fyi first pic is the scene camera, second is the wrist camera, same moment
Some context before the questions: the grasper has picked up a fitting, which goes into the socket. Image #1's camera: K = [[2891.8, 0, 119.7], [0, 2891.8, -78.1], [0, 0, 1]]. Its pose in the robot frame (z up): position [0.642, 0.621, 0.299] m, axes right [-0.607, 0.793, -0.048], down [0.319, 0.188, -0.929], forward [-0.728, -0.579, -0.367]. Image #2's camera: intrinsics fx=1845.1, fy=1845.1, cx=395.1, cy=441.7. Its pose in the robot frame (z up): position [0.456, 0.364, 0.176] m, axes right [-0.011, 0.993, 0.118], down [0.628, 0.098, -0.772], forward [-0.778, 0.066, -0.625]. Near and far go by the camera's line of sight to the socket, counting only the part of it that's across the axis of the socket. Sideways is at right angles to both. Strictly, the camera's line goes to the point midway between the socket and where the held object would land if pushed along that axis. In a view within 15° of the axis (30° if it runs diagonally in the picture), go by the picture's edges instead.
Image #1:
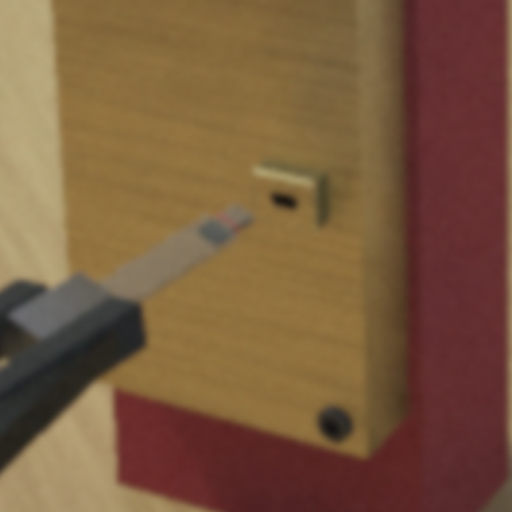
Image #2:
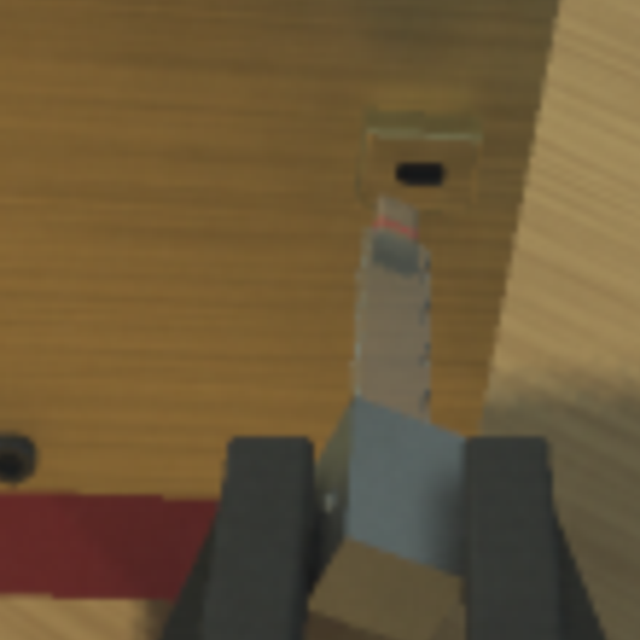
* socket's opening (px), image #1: [284, 201]
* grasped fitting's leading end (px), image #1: [244, 213]
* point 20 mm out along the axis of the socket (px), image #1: [223, 252]
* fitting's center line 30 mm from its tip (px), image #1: [131, 285]
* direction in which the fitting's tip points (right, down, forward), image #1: [0.61, -0.30, 0.73]
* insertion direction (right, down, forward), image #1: [0.53, -0.34, 0.78]
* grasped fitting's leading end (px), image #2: [396, 208]
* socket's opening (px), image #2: [420, 174]
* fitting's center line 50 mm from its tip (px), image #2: [386, 544]
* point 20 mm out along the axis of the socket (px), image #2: [441, 287]
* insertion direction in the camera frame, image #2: [-0.08, -0.63, 0.77]
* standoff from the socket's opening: 7.6 mm
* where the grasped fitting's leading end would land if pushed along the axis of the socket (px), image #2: [390, 168]
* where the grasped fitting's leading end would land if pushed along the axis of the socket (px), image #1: [267, 194]

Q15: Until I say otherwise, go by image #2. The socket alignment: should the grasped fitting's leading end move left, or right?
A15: right

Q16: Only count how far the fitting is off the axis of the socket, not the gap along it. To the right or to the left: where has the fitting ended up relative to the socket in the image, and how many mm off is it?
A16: To the left, 2.9 mm

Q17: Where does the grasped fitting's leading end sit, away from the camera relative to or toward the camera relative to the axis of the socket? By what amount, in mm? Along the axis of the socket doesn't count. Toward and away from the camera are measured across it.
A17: toward, 1.3 mm

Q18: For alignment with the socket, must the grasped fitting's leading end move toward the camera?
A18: no

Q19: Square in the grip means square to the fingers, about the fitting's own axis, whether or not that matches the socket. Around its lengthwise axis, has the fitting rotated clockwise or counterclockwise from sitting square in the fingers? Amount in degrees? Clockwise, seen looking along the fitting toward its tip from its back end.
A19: Hard to tell from this view: probably between 58° clockwise and 21° clockwise. I'd look again from closer, or from another side.

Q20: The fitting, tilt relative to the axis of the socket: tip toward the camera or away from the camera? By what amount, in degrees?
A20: away, 3°

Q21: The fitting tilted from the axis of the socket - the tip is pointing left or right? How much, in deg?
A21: right, 5°

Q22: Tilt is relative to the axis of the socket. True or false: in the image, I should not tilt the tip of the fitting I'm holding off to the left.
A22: False

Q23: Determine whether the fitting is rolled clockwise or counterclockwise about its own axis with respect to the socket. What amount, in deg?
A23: Hard to tell from this view: probably between 37° clockwise and 1° clockwise. I'd look again from closer, or from another side.

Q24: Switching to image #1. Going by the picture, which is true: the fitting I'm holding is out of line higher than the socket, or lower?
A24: higher

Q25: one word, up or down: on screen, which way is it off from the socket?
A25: up

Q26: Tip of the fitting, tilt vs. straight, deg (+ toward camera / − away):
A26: 3°

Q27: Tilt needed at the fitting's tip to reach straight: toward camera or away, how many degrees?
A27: Away, 3°
